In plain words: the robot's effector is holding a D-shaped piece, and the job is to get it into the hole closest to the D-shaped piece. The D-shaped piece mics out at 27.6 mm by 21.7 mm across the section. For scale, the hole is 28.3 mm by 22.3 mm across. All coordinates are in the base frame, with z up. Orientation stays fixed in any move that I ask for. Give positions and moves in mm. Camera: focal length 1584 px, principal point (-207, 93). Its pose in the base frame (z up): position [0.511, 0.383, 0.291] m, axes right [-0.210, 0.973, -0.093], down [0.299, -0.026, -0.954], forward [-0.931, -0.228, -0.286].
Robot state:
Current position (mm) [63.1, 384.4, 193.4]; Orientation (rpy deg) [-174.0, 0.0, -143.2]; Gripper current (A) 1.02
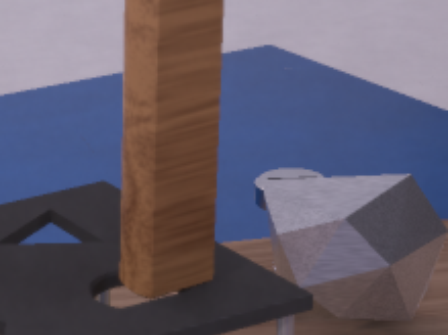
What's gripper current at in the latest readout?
1.02 A
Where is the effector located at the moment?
[63.1, 384.4, 193.4]
